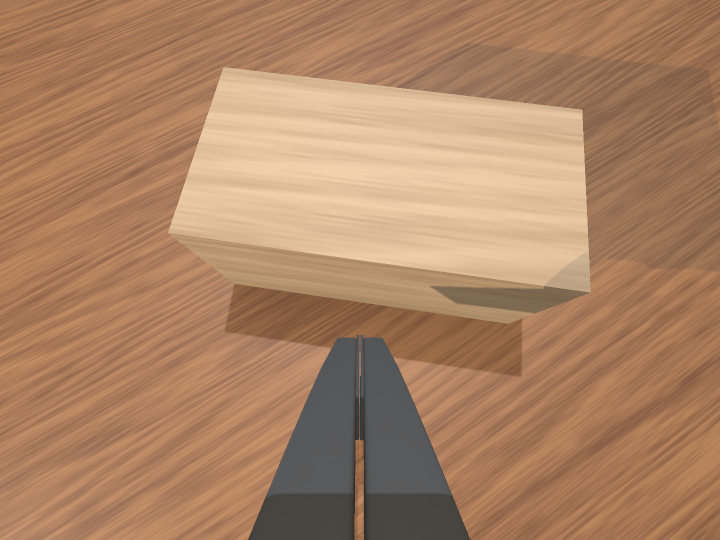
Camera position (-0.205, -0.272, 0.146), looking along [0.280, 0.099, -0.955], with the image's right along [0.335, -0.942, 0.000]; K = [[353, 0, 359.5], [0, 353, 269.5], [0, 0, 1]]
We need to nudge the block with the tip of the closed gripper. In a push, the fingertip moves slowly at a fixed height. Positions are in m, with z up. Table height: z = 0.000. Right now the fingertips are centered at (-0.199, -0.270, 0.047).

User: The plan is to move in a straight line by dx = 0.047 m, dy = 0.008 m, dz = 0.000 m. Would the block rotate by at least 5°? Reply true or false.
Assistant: false

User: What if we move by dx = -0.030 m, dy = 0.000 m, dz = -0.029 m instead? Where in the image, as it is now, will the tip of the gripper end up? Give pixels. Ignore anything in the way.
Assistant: (328, 451)

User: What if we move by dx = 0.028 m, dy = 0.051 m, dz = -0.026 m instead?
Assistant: (256, 242)

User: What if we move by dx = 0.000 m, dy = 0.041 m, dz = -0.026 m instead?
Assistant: (250, 320)
